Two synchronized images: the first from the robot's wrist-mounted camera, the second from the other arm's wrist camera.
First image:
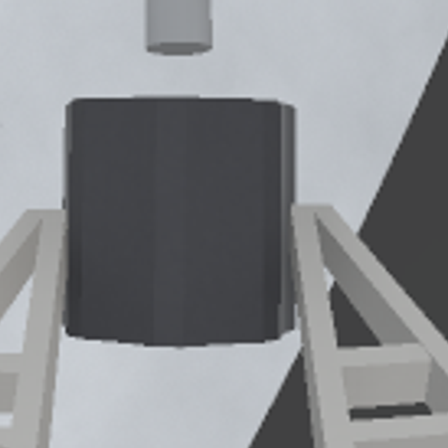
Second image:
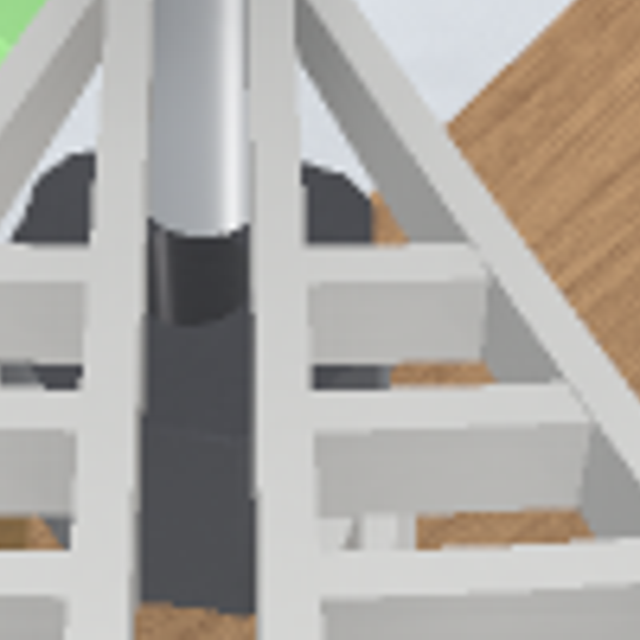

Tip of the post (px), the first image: [178, 48]
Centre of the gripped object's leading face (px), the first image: [179, 104]
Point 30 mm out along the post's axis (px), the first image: [182, 369]
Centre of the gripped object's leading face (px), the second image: [190, 274]
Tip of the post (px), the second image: [202, 191]
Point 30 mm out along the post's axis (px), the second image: [204, 508]
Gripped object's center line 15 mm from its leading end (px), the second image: [199, 415]
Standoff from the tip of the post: 5.5 mm
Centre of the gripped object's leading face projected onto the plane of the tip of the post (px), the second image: [189, 207]
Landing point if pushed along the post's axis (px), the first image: [178, 46]

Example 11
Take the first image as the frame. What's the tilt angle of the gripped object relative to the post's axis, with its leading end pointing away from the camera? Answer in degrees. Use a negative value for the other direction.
-6

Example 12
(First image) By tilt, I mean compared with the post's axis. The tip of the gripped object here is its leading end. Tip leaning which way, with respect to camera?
Toward the camera.
